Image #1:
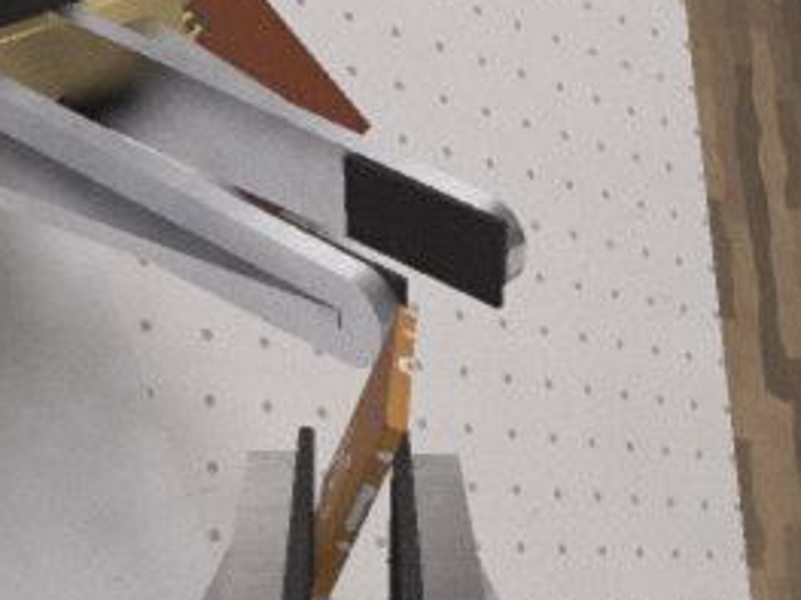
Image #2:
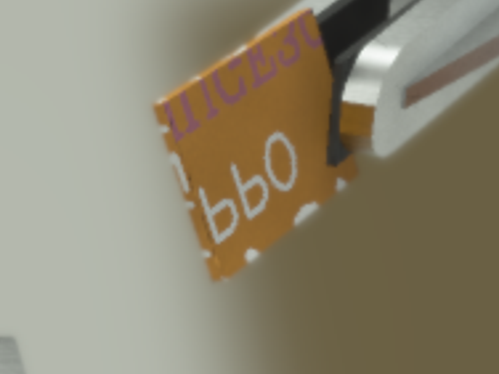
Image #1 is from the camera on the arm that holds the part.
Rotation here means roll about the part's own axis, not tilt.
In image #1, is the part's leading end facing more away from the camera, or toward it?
Away
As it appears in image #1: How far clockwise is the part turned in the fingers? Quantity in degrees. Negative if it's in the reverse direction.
21
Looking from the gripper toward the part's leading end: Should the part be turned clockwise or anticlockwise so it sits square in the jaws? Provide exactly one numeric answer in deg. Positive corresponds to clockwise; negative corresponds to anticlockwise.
-21
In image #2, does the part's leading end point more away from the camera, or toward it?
Toward
